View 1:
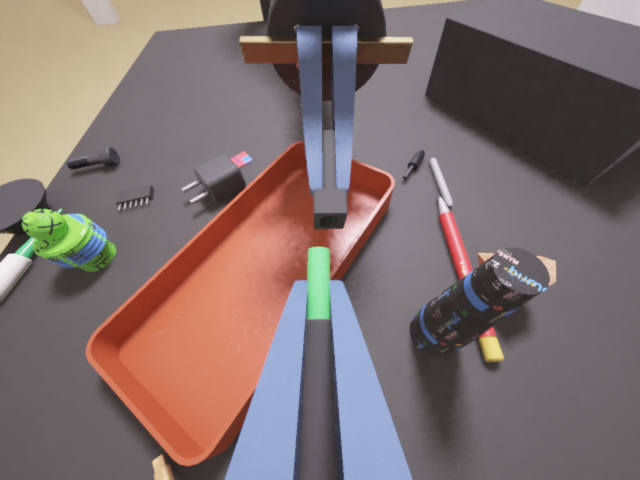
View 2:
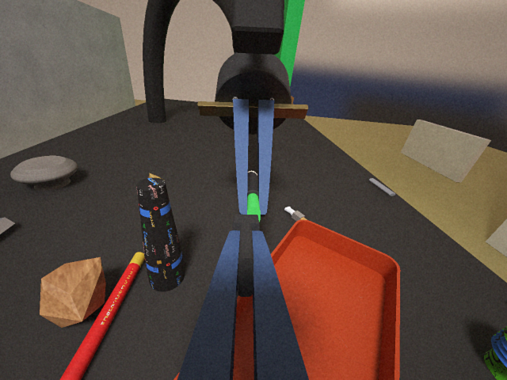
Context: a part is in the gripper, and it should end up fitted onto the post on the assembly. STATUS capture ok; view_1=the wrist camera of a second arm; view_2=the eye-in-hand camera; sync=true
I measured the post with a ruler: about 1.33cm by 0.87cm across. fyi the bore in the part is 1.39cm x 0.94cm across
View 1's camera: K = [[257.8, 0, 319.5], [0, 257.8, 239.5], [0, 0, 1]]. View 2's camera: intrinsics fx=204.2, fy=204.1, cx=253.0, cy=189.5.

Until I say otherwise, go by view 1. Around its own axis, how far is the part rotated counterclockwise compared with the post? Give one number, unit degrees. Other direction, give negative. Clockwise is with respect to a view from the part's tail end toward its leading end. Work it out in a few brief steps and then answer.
Across its leading end, its midline runs from (313, 222) to (345, 222)
Matched to the post, that would run from (313, 222) to (345, 222)
So it's rolled about 0°
Answer: 0
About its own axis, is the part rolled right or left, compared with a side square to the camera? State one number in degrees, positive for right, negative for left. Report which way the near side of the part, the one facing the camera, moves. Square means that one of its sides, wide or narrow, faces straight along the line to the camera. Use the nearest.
3
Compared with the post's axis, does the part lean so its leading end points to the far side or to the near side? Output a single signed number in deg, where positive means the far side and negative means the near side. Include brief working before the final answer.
Leading end at (329, 222)
30 mm back along its center line: (328, 163)
If it were straight, that would be at (328, 163)
The difference has a component of 0.3 px to the near side
At about 1.24 px/mm, that's 0.3 / 1.24 = 0.2 mm
Its tail end leans asin(0.2 / 30) = 0° that way
Answer: 0
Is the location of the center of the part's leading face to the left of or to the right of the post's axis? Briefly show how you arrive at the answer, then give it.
Leading end at (329, 222), post at (318, 251)
Gap along the axis ≈ 14.1 mm
Pushed straight on, it lands at (330, 252)
Its miss has a component of 11.6 px right
Scale that way ≈ 2.37 px/mm
Offset = 11.6 / 2.37 = 4.9 mm
Answer: Right
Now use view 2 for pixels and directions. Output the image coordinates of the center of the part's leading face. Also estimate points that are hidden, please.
(245, 228)
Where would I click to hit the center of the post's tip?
(253, 215)
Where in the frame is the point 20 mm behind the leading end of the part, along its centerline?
(245, 247)
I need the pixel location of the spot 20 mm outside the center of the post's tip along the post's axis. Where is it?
(254, 230)
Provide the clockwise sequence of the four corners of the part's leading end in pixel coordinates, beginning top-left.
(233, 214), (258, 214), (257, 242), (233, 242)
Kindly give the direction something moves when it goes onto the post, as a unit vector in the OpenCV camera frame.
[-0.03, -0.30, 0.95]
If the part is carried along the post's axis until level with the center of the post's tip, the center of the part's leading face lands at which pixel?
(246, 218)
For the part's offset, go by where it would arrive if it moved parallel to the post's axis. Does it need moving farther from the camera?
No.
